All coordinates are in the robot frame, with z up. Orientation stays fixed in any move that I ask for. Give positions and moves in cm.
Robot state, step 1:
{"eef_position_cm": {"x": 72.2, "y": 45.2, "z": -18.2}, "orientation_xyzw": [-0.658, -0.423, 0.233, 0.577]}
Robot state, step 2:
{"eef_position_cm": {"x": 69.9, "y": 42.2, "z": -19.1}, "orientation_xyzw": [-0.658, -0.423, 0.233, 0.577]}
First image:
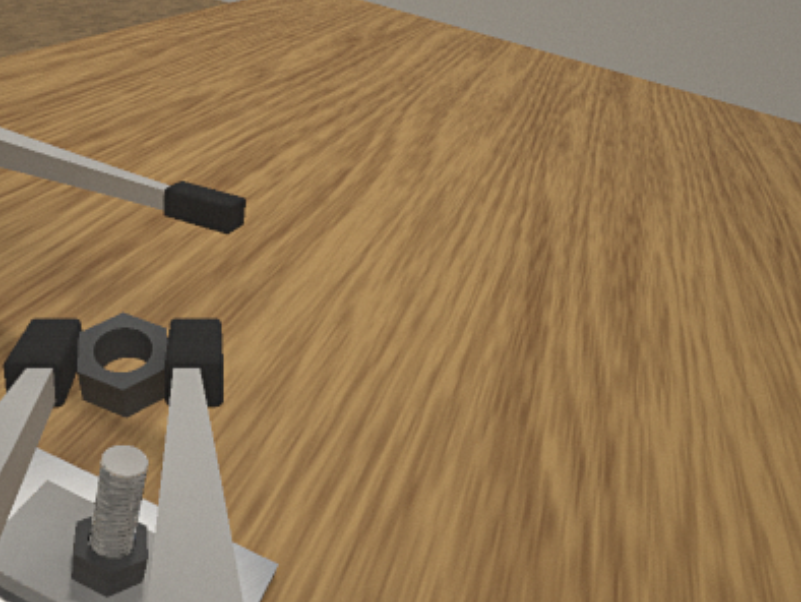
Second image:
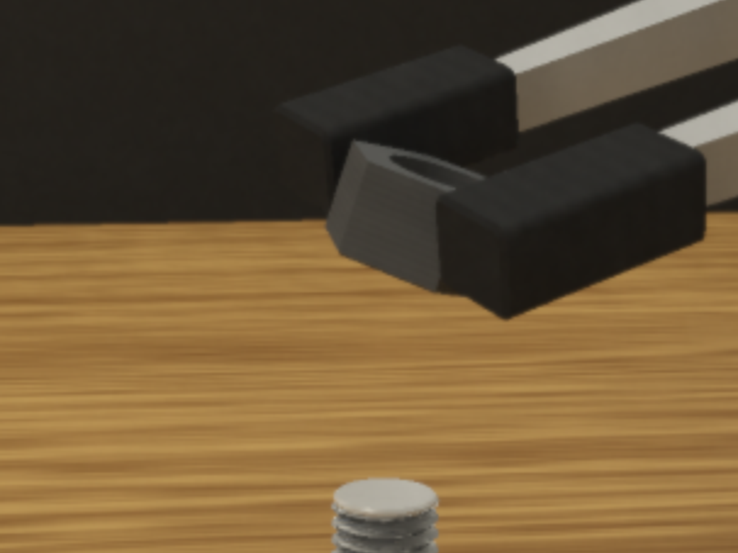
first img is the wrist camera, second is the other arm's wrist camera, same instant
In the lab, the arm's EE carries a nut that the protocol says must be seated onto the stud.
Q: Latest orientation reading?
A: [-0.658, -0.423, 0.233, 0.577]

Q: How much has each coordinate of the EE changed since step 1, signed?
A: {"x": -2.3, "y": -3.0, "z": -0.9}

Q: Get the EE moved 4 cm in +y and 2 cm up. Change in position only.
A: {"x": 0.0, "y": 4.0, "z": 2.0}
